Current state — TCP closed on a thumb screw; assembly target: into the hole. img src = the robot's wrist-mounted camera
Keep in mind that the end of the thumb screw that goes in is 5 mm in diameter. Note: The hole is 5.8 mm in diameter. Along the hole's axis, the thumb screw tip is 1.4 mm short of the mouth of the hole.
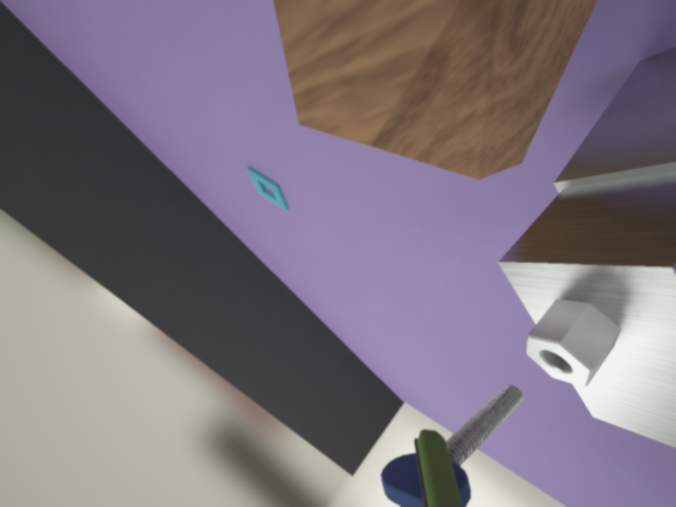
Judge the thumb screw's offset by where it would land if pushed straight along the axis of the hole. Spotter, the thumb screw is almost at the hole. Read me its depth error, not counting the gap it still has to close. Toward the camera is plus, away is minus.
-24.3 mm

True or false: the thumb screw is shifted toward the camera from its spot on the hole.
False

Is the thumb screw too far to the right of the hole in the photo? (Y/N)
N

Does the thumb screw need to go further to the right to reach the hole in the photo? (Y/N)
Y

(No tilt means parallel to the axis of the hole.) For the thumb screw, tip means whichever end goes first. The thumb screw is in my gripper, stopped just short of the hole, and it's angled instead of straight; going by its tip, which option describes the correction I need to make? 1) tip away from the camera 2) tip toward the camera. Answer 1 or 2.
2

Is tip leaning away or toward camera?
away
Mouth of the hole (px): (555, 361)
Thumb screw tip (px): (513, 394)
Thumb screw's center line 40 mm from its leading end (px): (416, 488)
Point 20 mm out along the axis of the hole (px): (495, 443)
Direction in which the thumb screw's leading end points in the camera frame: [0.74, -0.20, 0.65]
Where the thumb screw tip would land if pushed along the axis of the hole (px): (517, 390)
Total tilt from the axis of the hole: 33 degrees
